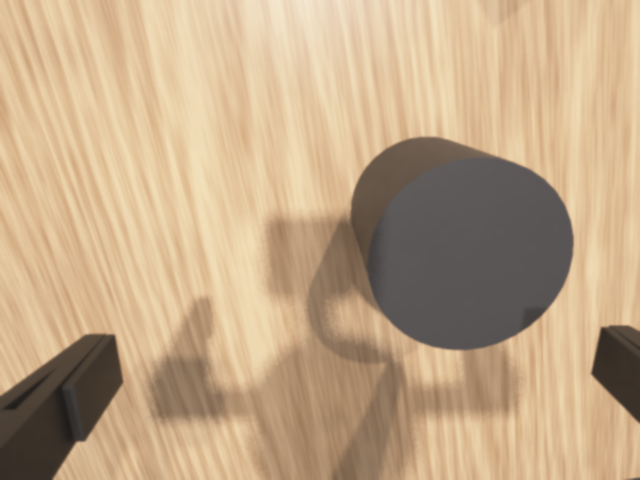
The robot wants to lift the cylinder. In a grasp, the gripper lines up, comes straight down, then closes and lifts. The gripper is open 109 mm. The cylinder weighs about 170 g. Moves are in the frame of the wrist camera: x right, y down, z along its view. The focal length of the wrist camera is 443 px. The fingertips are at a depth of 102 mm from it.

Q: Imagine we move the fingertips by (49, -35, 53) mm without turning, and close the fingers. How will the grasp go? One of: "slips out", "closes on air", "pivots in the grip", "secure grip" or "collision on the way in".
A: secure grip

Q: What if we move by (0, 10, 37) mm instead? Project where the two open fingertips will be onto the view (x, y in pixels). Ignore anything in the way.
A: (173, 360) and (521, 354)

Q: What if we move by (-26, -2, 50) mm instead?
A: (109, 311) and (428, 307)
